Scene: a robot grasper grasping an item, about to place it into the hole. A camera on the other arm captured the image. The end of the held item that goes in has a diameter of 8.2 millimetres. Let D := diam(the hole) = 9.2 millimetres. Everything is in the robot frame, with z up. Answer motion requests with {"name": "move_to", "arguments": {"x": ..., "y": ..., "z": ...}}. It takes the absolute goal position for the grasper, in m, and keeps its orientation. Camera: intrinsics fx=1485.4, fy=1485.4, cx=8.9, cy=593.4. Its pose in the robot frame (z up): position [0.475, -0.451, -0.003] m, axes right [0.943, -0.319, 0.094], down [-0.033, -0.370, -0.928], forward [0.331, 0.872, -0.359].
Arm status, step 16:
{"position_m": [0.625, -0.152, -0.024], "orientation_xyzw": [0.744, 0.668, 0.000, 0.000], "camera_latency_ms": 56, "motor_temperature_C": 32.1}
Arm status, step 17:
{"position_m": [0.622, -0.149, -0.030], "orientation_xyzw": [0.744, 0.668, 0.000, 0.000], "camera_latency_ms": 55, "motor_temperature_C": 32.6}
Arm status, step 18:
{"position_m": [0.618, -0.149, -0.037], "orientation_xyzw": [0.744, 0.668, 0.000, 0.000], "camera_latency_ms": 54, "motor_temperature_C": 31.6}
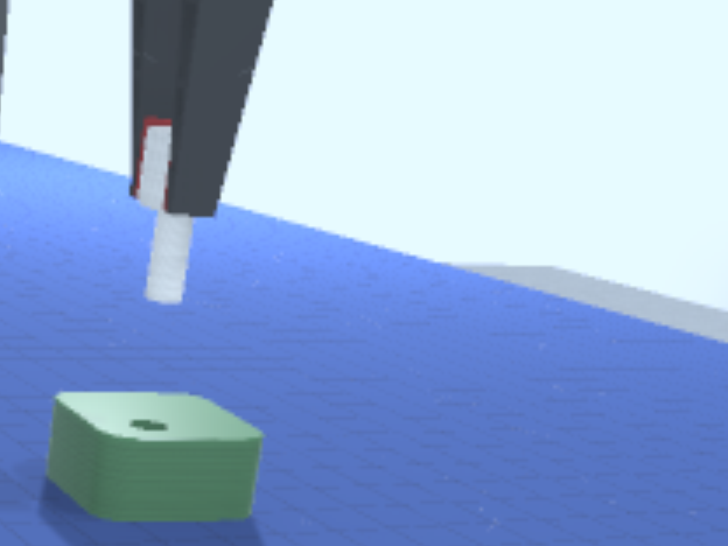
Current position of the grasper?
[0.618, -0.149, -0.037]
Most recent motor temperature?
31.6 C
